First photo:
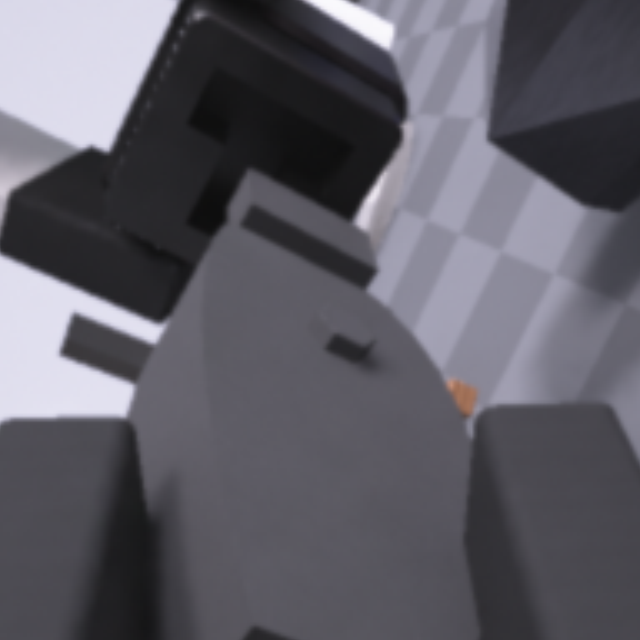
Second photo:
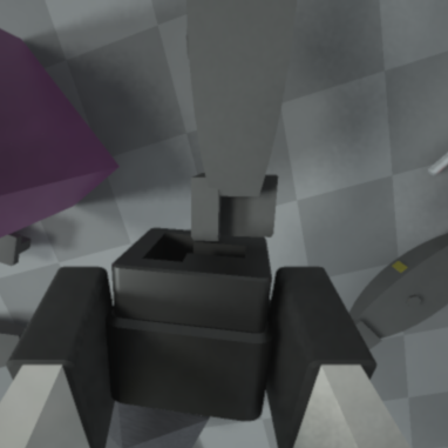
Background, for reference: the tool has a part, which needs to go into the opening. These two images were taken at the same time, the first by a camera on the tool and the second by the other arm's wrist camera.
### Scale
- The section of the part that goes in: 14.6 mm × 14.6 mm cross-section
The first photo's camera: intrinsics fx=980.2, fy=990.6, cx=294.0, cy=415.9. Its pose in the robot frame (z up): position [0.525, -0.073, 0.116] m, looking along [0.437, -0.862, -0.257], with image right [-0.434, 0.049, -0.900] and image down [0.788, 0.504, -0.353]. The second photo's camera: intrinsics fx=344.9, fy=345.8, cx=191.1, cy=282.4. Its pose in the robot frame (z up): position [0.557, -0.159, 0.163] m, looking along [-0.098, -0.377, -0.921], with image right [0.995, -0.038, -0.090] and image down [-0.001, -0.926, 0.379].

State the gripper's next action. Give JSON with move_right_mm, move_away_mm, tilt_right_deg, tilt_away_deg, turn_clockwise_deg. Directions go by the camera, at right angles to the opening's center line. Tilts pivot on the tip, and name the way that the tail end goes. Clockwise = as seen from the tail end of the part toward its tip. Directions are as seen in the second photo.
{"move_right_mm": -6.4, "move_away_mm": -6.2, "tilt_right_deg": 2, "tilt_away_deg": -2, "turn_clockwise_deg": 0}
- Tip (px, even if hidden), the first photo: (275, 254)
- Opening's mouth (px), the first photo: (249, 175)
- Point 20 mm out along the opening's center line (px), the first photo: (242, 255)
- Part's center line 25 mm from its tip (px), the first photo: (287, 367)
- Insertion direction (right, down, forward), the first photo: [-0.01, -0.56, 0.83]
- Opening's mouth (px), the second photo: (199, 247)
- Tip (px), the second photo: (234, 233)
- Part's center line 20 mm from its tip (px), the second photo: (239, 120)
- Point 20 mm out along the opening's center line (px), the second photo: (205, 127)
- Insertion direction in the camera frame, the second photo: [-0.04, 0.92, 0.39]
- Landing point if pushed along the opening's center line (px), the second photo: (233, 240)
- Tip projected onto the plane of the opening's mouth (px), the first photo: (276, 248)

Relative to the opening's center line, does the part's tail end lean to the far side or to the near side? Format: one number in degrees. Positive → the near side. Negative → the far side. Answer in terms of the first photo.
+1
